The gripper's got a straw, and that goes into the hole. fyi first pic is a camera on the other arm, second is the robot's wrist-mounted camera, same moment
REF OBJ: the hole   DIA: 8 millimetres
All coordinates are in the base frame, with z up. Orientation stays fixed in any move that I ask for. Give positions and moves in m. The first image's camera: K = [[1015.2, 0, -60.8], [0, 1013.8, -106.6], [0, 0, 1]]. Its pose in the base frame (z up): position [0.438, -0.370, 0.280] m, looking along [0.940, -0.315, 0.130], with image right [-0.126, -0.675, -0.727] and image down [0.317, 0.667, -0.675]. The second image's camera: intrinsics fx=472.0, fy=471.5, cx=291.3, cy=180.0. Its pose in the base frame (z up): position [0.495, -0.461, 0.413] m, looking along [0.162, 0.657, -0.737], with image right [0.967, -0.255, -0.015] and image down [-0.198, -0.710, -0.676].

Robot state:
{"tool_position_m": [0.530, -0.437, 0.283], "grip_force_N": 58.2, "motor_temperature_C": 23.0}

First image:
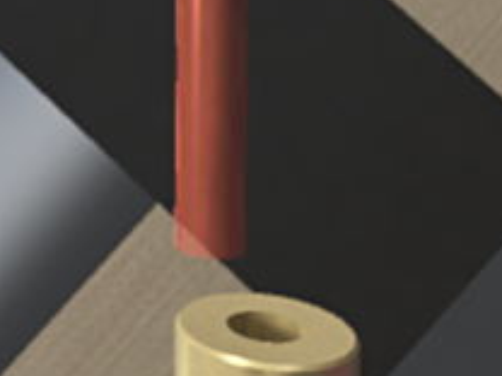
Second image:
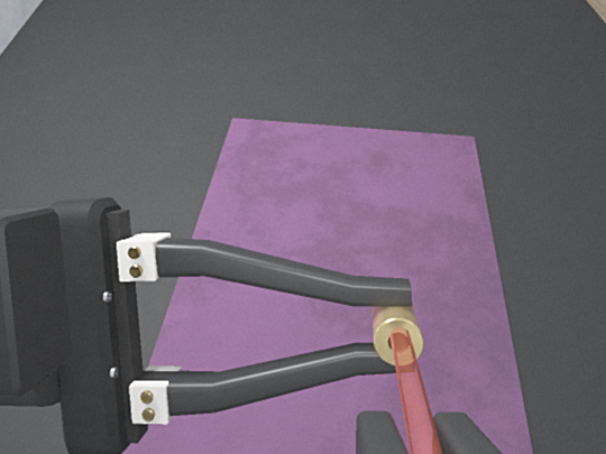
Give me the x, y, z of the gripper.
[0.530, -0.437, 0.283]
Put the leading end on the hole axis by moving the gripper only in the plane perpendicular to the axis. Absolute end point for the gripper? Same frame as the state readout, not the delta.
[0.529, -0.441, 0.279]
